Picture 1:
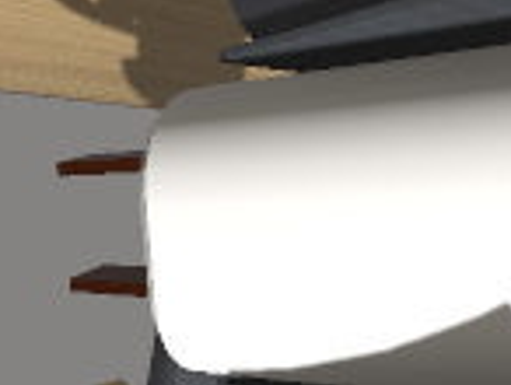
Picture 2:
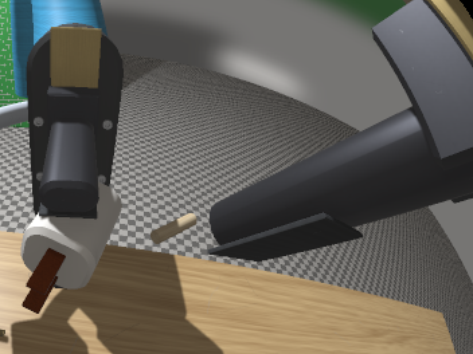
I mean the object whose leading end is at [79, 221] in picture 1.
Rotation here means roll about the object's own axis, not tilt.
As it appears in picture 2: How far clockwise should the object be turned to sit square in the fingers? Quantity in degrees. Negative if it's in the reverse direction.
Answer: -12
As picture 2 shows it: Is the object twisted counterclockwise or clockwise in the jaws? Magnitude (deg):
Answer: clockwise, 12°
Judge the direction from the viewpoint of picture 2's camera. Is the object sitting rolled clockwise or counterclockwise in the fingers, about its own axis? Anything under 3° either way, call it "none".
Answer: clockwise
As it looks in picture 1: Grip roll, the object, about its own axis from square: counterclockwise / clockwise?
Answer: counterclockwise
